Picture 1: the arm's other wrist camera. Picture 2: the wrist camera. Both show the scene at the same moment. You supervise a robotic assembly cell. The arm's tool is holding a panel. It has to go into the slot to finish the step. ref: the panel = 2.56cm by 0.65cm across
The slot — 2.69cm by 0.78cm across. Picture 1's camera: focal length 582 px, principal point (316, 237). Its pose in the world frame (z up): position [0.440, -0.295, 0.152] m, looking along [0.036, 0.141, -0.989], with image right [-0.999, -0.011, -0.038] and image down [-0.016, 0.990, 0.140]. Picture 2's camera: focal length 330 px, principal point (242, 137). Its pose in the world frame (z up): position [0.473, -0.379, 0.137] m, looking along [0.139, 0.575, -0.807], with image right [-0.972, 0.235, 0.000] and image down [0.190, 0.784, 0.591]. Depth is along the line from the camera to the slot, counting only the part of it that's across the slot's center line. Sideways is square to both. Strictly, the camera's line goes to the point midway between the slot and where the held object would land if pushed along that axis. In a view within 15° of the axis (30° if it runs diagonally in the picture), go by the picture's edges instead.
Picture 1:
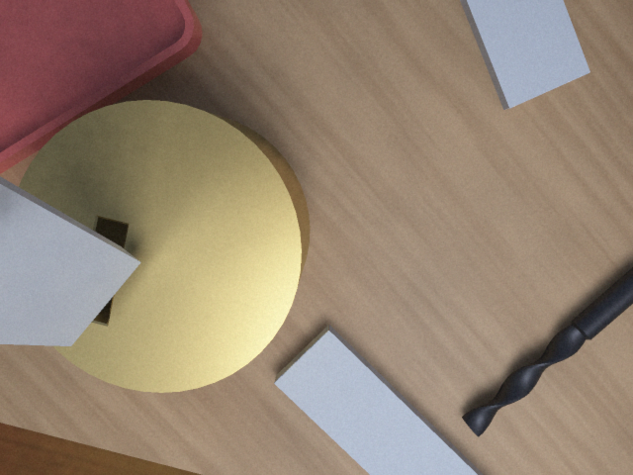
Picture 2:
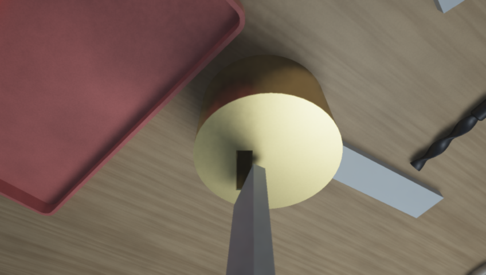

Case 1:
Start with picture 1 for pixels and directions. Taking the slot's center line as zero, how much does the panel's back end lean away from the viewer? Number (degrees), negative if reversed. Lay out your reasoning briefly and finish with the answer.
Leading end at (96, 295)
30 mm back along its center line: (42, 280)
If it were straight, that would be at (33, 332)
The difference has a component of 30.0 px toward the viewer
At about 4.89 px/mm, that's 30.0 / 4.89 = 6.1 mm
Its back end leans asin(6.1 / 30) = 12° that way, so its leading end points away from the viewer
So: -12
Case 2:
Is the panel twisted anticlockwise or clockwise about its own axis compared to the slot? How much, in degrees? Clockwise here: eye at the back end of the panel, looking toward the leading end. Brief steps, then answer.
Across its leading end, its midline runs from (61, 338) to (131, 254)
Matched to the slot, that would run from (79, 347) to (113, 245)
So it's rolled about 23° clockwise
So: 23° clockwise
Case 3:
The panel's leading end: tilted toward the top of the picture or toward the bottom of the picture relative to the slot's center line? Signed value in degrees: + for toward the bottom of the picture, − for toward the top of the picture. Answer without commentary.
+16
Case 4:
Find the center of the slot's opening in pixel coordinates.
(102, 271)
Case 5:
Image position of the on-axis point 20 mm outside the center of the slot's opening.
(65, 289)
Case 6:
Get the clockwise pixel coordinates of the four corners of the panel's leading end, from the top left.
(121, 246), (141, 262), (71, 346), (51, 329)
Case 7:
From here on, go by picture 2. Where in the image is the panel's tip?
(249, 187)
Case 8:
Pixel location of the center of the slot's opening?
(243, 171)
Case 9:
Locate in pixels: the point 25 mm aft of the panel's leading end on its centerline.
(248, 211)
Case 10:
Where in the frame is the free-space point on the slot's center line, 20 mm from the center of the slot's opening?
(244, 199)
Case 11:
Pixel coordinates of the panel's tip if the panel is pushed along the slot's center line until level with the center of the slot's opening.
(249, 176)
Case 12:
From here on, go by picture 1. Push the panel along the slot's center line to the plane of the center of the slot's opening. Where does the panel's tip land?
(109, 288)
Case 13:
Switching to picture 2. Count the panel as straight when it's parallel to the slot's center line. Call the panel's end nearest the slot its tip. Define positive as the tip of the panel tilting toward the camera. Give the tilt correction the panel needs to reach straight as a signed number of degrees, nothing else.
20
